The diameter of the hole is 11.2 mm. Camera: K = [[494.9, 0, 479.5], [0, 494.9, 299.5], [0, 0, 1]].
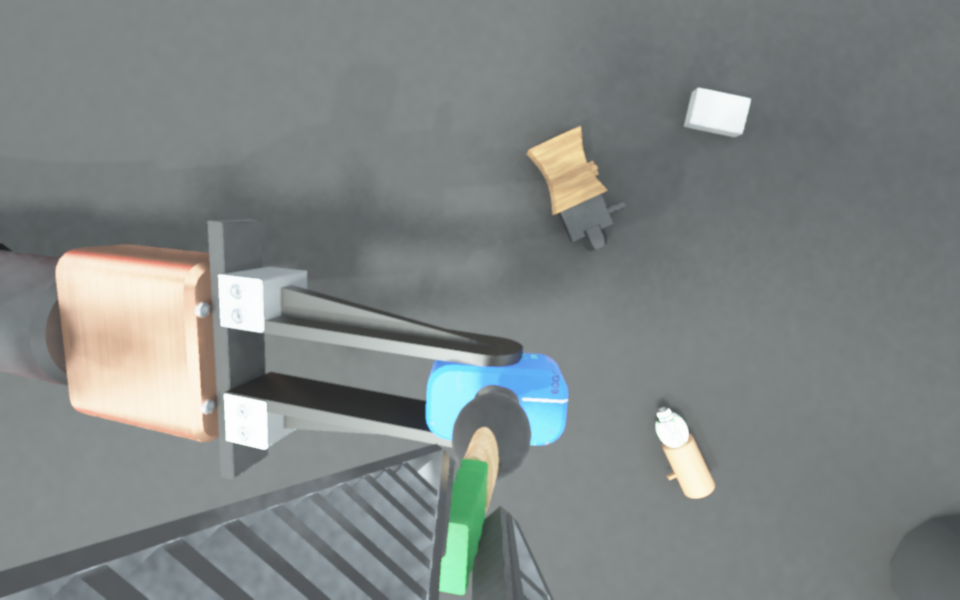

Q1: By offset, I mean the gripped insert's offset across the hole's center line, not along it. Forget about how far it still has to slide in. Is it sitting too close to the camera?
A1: Yes
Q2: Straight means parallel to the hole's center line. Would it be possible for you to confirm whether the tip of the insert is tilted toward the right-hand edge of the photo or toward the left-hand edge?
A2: It is tilted toward the right-hand edge.
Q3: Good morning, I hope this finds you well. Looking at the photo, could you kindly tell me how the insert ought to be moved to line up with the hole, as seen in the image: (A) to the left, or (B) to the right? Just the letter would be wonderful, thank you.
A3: A
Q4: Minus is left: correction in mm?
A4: -3 mm
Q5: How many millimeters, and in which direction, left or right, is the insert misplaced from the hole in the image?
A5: 3 mm, right
